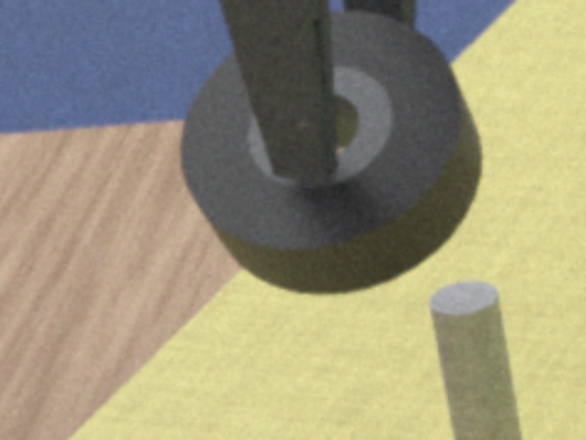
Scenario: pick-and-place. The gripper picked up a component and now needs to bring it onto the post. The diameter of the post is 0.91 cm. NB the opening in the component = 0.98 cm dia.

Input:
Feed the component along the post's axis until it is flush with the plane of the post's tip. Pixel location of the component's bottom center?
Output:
(371, 297)

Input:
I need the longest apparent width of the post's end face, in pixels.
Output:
70

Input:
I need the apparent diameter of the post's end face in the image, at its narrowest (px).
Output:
32

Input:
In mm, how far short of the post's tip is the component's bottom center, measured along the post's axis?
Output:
17.3 mm

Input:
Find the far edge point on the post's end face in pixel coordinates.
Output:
(460, 281)

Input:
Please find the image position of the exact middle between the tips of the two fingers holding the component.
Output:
(347, 120)

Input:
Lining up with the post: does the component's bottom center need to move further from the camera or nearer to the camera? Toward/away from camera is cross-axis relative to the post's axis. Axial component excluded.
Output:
Nearer

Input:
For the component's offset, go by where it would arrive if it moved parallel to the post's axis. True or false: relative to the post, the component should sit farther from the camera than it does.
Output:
False

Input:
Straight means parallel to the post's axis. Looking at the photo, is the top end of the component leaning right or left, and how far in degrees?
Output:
Left, 9°

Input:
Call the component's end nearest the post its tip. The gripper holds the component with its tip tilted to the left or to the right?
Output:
The tip is tilted to the right.

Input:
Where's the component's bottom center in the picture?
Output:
(348, 178)

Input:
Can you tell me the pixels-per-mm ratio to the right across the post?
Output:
7.7

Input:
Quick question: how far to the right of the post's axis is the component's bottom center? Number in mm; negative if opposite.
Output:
-11.7

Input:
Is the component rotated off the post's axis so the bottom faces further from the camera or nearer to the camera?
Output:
Further

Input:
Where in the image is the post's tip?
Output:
(463, 297)

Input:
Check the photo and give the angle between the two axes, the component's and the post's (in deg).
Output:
31
